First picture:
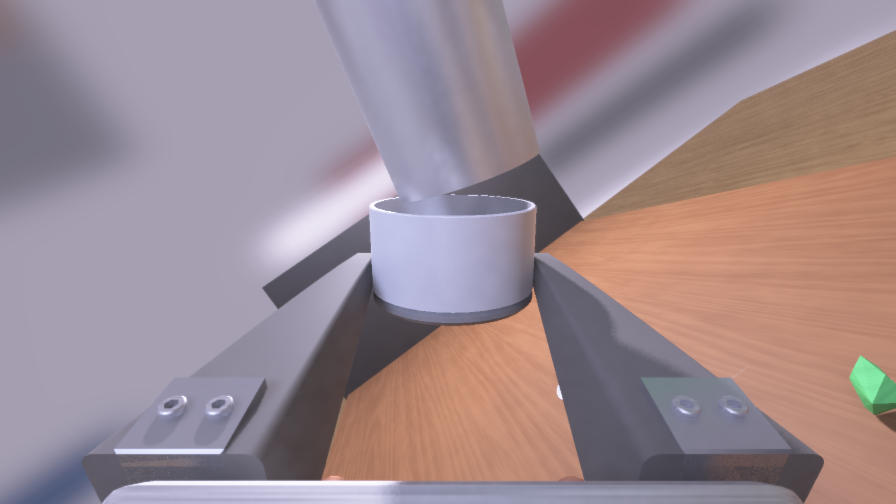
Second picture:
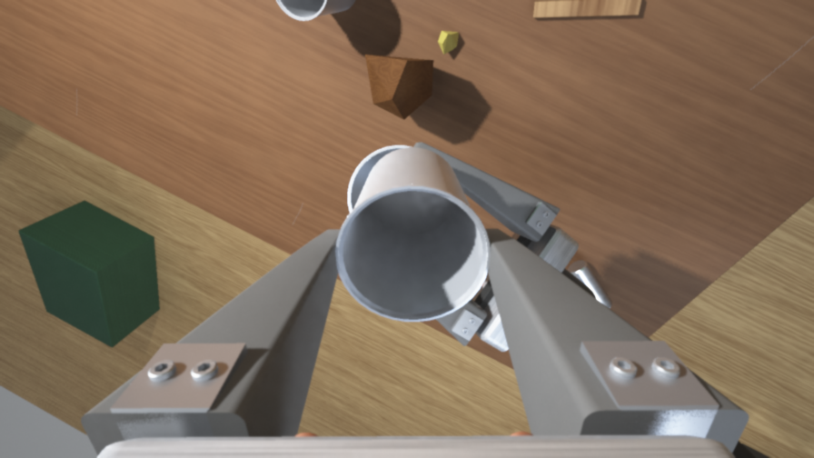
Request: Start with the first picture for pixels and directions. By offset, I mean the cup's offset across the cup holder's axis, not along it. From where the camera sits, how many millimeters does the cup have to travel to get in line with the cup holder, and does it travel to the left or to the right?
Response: 5.6 mm, to the left

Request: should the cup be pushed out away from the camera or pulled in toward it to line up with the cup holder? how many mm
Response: pushed out away from the camera, 2.6 mm

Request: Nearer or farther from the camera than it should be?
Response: nearer

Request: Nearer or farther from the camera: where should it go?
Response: farther

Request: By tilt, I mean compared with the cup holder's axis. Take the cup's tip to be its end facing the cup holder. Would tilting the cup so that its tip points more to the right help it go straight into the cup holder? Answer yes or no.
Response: no

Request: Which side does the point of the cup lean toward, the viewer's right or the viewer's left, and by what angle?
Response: The viewer's right, 19°

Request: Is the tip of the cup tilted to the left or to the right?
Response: The tip is tilted to the right.

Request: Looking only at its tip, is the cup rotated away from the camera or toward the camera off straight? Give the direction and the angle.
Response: Away from the camera, 4°

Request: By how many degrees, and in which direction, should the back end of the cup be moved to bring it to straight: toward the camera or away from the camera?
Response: 4°, away from the camera
